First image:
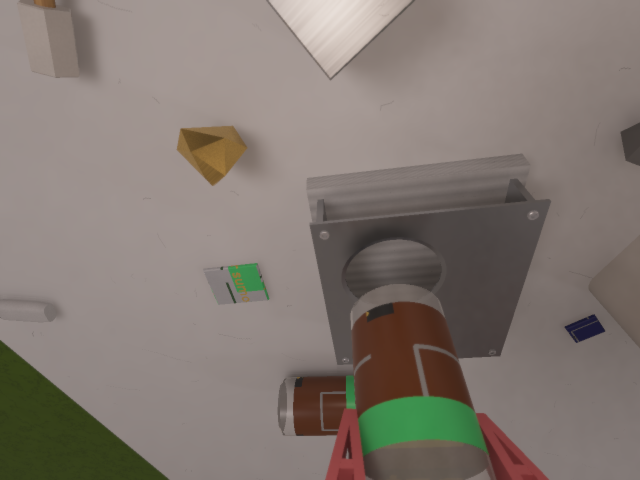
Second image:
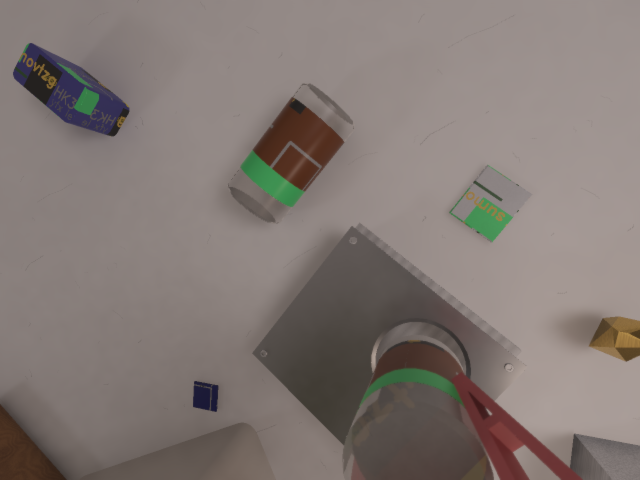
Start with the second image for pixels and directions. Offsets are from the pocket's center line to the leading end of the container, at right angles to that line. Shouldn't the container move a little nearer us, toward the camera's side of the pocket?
No
